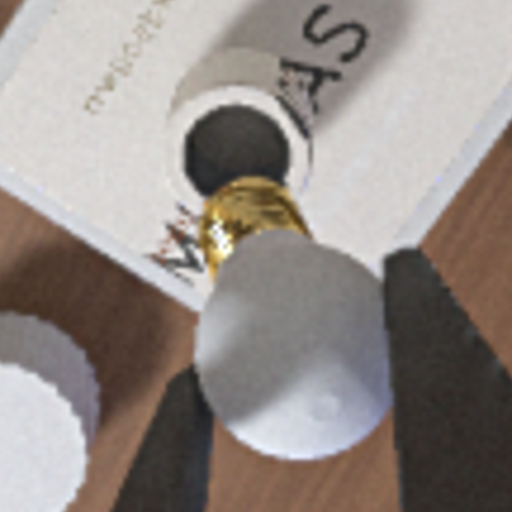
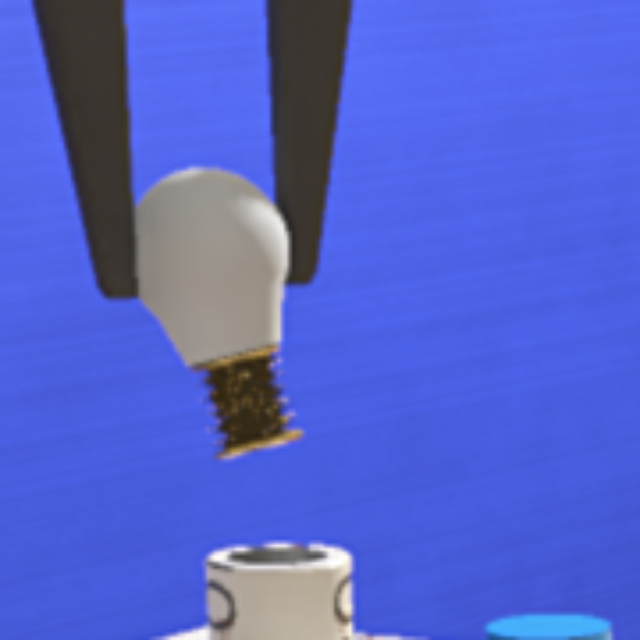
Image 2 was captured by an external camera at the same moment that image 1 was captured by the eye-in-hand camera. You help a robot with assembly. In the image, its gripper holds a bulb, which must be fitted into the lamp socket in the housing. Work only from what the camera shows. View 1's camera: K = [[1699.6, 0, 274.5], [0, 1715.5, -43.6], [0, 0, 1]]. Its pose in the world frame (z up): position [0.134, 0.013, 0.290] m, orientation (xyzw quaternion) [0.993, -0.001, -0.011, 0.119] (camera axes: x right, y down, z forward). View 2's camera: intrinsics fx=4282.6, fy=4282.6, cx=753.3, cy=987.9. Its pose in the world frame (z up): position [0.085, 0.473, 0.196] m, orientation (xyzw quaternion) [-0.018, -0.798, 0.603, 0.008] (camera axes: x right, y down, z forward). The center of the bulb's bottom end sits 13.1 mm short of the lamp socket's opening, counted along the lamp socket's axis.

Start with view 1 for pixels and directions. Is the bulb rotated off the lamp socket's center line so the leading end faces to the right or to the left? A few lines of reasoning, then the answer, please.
Leading end at x=248, y=225
30 mm back along its center line: x=312, y=378
If it were straight, that would be at x=236, y=351
The difference has a component of 78.3 px to the right
At about 10.72 px/mm, that's 78.3 / 10.72 = 7.3 mm
Its rear end leans asin(7.3 / 30) = 14° that way, so its leading end points to the left
Answer: Left
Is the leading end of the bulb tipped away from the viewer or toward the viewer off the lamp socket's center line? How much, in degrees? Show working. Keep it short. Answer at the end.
Leading end at x=248, y=225
30 mm back along its center line: x=312, y=378
If it were straight, that would be at x=236, y=351
The difference has a component of 23.3 px away from the viewer
At about 9.9 px/mm, that's 23.3 / 9.9 = 2.4 mm
Its rear end leans asin(2.4 / 30) = 5° that way, so its leading end points toward the viewer
Answer: 5 degrees toward
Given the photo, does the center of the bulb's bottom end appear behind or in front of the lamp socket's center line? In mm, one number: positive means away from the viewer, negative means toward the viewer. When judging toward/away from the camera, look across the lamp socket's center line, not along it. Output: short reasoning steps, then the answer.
View 1: leading end at x=248, y=225, lamp socket at x=236, y=156
View 2: leading end at x=259, y=448, lamp socket at x=277, y=556
Let g be the gap along the axis, d the offset away from view 1's camera, and s the offset to the right in view 1
s ≈ 2.2 mm
In view 1 it looks 7.2 mm out along the axis: 0.35 g + 0.94 d - 0.01 s = 7.2
In view 2 it looks 13.4 mm out along the axis: 0.98 g + 0.17 d + 0.03 s = 13.4
Solving: g = 13.1 mm, d = 2.8 mm
Answer: 2.8
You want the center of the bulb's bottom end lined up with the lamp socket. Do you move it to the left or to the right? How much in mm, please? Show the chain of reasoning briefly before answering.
Leading end at x=248, y=225, lamp socket at x=236, y=156
Gap along the axis ≈ 13.1 mm
Pushed straight in, it lands at x=252, y=181
Its miss has a component of 18.9 px to the right
Scale that way ≈ 8.53 px/mm
Offset = 18.9 / 8.53 = 2.2 mm
Answer: 2.2 mm left
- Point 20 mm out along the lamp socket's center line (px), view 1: x=228, y=223
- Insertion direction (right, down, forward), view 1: [0.02, -0.24, 0.97]
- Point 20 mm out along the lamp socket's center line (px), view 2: x=270, y=395
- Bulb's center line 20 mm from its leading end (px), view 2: x=216, y=290
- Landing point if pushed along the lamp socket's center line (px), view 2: x=263, y=552
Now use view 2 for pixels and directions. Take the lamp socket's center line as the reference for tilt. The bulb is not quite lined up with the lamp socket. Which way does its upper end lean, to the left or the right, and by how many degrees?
To the left, 13°
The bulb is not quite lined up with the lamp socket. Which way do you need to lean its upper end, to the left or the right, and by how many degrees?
To the right, 13°
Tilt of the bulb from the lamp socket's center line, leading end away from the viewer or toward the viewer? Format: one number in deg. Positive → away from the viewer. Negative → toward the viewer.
-7
